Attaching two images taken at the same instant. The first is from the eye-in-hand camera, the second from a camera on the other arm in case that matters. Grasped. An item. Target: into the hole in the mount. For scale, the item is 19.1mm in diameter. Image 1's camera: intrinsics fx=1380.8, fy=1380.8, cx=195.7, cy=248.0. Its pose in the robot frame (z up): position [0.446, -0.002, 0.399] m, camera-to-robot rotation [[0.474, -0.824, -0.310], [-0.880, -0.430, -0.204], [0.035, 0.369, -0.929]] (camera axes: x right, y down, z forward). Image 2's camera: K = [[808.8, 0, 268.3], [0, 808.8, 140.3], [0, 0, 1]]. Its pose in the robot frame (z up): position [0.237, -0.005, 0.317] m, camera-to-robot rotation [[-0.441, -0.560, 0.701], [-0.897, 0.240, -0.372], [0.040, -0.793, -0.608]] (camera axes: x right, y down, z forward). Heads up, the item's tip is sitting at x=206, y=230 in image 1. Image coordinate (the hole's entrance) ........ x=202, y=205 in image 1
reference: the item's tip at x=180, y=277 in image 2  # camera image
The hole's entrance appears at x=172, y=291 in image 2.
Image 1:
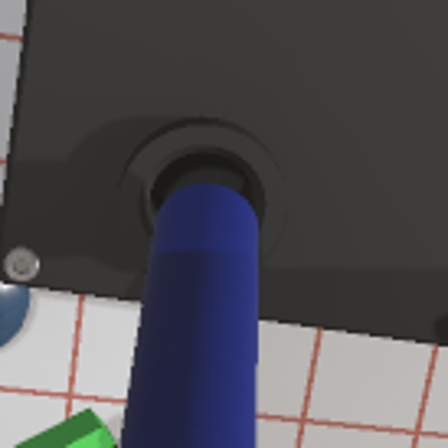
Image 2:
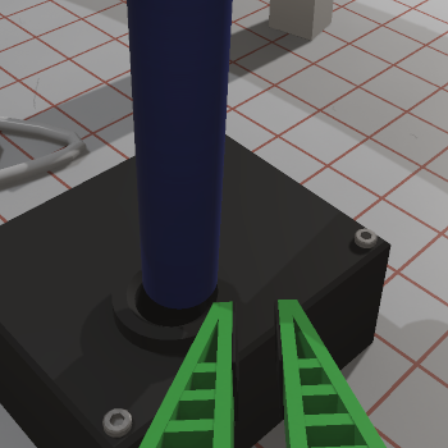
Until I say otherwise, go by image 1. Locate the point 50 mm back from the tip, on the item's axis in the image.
x=193, y=380
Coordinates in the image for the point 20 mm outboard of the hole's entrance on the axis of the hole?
x=206, y=245
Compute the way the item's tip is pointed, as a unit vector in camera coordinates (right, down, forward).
[0.04, -0.46, 0.89]
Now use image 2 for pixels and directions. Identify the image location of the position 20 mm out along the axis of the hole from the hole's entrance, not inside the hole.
x=169, y=236
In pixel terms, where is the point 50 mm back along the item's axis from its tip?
x=180, y=137
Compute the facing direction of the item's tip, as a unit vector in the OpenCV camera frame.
[-0.08, 0.71, 0.70]
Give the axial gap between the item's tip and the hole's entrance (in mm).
6.7 mm
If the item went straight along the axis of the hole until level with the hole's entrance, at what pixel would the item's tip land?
x=180, y=294
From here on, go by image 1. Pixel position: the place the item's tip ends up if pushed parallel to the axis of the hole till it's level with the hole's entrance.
x=205, y=217
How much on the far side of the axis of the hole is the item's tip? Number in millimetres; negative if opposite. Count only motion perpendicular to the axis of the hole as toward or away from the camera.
2.4
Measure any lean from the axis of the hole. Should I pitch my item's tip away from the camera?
Yes.
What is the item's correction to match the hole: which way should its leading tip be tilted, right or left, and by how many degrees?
Left, 5 degrees
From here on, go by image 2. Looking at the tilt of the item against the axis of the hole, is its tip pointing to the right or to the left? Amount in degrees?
Left, 1 degree
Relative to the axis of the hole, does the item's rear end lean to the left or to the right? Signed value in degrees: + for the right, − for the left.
1
